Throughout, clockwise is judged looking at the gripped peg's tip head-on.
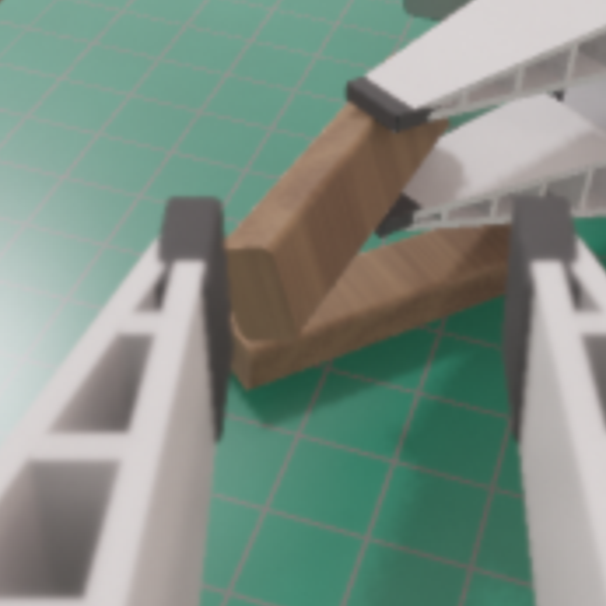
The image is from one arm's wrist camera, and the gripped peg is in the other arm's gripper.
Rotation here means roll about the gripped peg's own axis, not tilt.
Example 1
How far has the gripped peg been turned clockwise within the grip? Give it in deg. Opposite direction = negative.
-21
